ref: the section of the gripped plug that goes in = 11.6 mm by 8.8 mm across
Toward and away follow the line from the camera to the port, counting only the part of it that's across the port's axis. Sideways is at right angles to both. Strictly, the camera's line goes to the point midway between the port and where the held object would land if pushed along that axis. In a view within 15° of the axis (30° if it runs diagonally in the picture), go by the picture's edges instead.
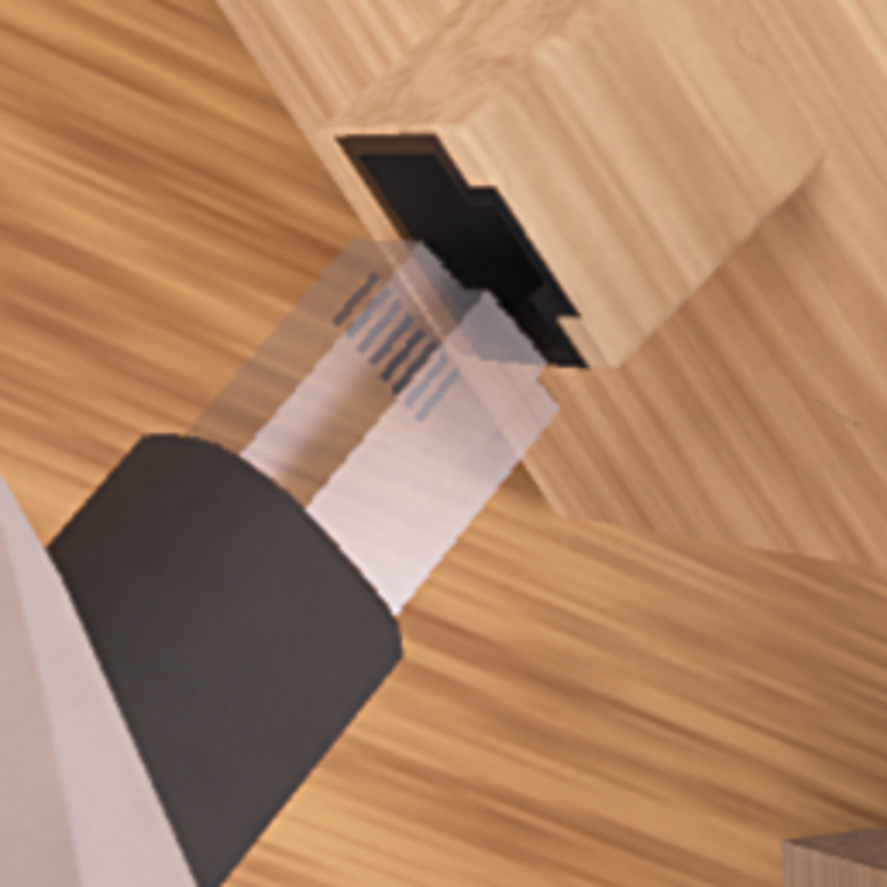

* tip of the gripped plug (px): [458, 319]
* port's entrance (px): [459, 249]
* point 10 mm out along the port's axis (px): [326, 374]
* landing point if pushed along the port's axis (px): [482, 296]
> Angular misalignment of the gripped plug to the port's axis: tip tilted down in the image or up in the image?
up
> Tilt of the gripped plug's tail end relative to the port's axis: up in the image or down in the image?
down
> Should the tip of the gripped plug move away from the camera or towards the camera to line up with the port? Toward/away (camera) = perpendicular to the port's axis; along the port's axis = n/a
towards
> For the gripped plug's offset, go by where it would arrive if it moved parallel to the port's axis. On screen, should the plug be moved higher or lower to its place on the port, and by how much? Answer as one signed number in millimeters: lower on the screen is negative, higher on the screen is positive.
+2 mm
